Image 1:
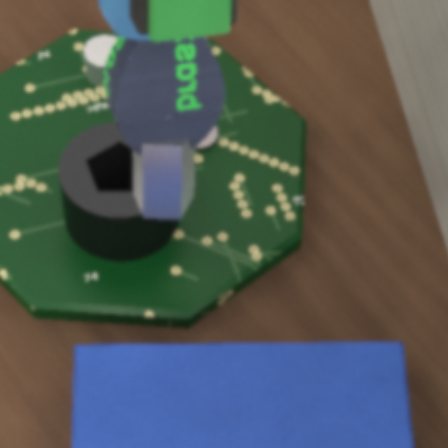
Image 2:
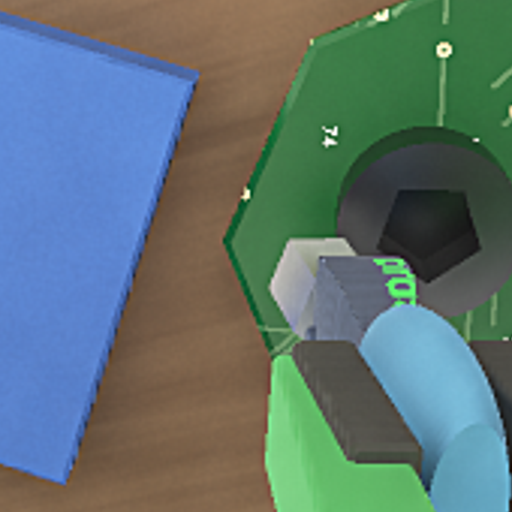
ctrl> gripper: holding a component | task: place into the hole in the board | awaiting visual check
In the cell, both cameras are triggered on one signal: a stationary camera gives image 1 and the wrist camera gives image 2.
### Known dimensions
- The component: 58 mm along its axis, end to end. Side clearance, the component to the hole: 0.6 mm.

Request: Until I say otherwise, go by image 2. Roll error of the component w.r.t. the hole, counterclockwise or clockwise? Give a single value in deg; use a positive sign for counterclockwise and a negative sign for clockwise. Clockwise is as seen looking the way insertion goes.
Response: -2.4
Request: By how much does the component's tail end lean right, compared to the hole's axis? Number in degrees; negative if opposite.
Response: 13.1
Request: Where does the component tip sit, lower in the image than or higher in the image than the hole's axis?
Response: Lower
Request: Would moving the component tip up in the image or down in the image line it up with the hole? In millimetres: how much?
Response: Up, 4.2 mm
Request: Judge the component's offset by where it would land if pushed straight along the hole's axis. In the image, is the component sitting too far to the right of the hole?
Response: No
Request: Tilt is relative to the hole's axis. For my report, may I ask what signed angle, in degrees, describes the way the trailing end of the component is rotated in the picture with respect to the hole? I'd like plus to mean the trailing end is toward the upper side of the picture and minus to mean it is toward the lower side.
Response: -4.8°
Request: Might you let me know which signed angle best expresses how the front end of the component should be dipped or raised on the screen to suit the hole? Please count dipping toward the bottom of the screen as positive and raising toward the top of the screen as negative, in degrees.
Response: +4.8°
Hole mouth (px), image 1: (119, 168)
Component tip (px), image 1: (163, 203)
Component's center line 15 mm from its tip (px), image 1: (163, 125)
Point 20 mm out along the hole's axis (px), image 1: (114, 86)
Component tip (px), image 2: (312, 273)
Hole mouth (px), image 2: (429, 232)
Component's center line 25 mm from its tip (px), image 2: (367, 355)
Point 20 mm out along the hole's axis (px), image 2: (439, 275)
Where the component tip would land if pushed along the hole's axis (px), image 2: (313, 263)
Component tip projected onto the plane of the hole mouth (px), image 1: (163, 221)
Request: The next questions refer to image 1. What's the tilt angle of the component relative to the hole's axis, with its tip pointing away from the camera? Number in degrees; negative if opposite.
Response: -13.9
